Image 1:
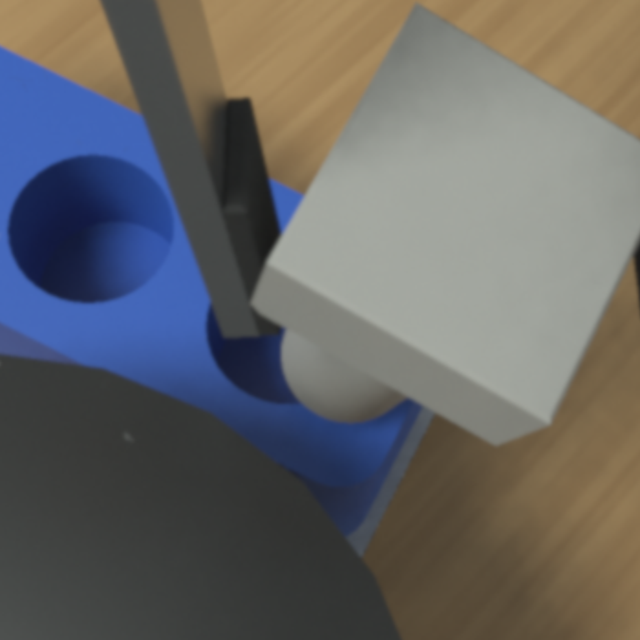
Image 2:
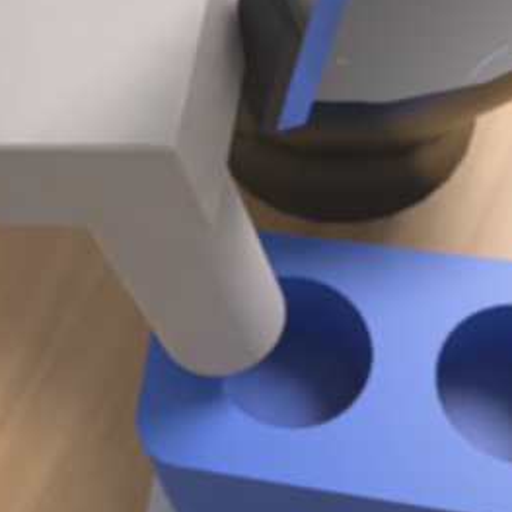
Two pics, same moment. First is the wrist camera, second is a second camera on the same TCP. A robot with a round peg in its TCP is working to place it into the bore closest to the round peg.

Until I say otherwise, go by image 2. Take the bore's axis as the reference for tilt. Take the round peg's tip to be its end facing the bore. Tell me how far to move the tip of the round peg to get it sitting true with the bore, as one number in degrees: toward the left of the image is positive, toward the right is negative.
9°
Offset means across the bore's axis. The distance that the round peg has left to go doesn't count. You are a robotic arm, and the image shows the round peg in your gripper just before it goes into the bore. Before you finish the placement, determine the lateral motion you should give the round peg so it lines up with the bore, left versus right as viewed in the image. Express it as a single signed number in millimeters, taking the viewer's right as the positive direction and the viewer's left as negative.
+10.6 mm
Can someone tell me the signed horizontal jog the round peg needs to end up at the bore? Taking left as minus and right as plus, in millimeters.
+10.6 mm
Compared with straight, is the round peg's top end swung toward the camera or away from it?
The top end is swung away from the camera.
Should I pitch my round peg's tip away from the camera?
Yes.
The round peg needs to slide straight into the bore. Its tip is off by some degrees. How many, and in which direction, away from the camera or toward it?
6 degrees, toward the camera.
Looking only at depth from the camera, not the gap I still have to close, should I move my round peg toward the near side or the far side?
Toward the near side.
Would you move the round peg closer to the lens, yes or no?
Yes
